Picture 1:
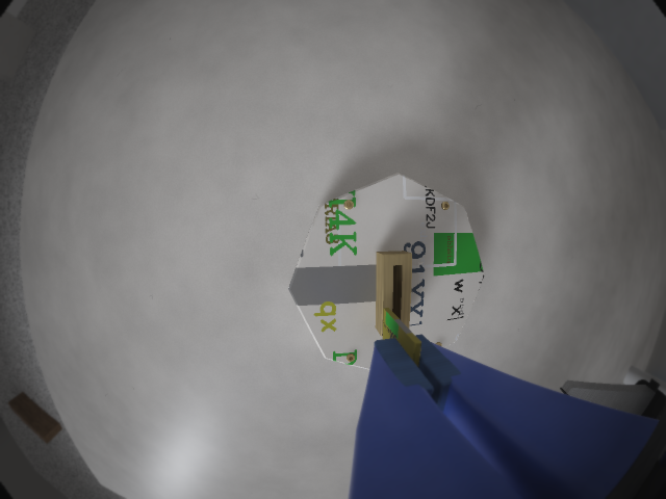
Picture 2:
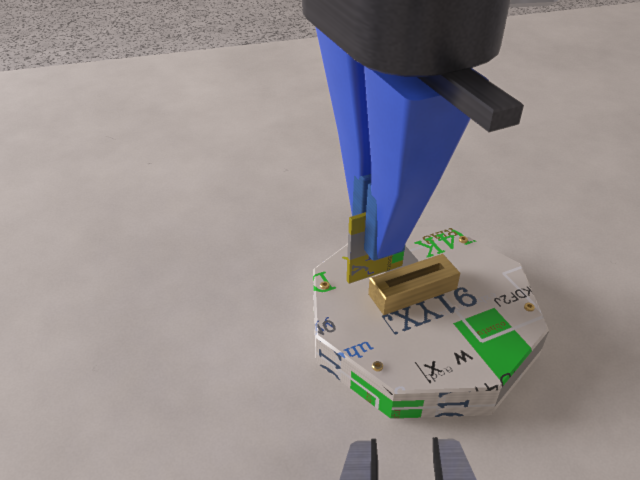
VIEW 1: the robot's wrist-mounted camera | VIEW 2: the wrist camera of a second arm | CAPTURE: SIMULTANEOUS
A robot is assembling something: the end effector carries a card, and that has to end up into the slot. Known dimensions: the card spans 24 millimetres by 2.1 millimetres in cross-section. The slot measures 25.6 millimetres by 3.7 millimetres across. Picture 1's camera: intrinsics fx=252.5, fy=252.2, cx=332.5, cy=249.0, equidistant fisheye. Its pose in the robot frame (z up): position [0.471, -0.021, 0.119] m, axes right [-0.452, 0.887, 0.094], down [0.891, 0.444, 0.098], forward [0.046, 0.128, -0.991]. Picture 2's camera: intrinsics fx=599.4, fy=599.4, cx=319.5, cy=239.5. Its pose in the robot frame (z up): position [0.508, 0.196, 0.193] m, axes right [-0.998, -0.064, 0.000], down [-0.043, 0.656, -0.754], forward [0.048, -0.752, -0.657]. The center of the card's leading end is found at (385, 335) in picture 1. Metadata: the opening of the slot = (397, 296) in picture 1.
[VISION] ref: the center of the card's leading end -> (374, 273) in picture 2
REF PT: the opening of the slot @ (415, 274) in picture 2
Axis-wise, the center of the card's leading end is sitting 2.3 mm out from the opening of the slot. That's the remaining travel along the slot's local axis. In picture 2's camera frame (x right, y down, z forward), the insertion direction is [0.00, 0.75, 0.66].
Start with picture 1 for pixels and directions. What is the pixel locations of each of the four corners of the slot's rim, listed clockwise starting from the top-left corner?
(393, 265), (402, 264), (400, 324), (391, 325)
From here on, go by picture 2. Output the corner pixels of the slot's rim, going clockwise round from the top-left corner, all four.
(385, 281), (439, 262), (444, 268), (389, 287)
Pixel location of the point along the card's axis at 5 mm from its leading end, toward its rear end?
(375, 264)
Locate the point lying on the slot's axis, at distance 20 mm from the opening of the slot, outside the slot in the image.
(420, 236)
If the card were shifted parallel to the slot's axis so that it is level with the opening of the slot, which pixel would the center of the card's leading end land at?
(374, 277)
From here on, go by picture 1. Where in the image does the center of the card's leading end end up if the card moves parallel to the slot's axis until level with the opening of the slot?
(383, 332)
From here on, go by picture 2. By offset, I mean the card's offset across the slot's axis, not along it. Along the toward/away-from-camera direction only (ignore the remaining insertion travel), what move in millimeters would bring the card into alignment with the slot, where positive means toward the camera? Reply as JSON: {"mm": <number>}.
{"mm": -4.5}
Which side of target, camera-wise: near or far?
Near.
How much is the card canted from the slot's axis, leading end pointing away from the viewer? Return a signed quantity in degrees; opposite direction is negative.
0.0
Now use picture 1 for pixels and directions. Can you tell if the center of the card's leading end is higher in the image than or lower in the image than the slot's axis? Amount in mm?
Lower, 15.7 mm
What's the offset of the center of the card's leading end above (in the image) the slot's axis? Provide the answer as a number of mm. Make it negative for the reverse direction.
-15.7
